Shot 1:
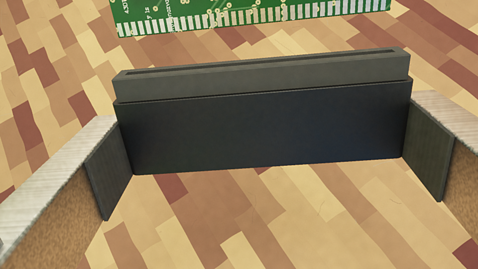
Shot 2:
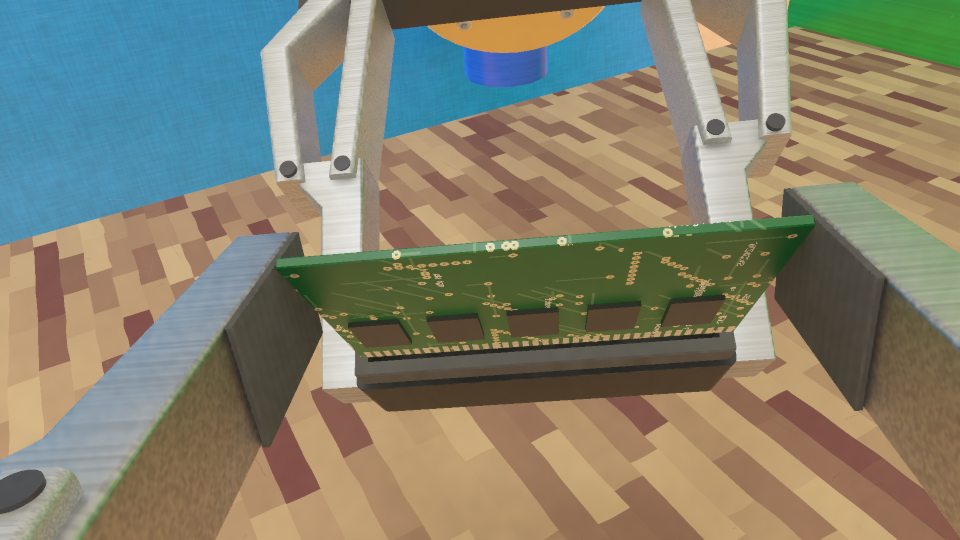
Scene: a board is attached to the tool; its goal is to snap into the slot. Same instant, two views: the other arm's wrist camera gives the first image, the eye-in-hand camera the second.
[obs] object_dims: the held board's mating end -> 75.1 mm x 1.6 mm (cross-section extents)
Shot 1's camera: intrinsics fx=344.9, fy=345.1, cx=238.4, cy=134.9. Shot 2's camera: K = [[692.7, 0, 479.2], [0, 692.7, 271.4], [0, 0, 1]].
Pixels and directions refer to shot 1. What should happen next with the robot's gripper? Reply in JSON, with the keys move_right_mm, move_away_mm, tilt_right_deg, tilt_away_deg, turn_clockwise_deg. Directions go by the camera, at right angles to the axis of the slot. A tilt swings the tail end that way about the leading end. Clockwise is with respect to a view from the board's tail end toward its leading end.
{"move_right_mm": 0.8, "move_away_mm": -2.6, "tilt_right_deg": 0, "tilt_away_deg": 0, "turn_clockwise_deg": 0}
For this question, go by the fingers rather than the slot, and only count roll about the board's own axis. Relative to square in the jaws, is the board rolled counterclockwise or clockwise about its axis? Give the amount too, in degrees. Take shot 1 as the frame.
0.0 degrees
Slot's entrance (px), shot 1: [256, 62]
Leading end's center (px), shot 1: [250, 24]
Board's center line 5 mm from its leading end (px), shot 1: [249, 5]
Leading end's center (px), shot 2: [543, 341]
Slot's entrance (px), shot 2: [539, 343]
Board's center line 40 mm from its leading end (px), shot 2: [538, 264]
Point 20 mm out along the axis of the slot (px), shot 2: [536, 313]
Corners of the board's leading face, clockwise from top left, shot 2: [369, 350], [723, 324], [724, 332], [369, 357]
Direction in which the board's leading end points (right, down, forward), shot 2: [0.10, 0.38, 0.92]
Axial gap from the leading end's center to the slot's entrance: 10.1 mm
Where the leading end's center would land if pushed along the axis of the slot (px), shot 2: [544, 355]
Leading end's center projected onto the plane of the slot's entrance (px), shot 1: [253, 60]
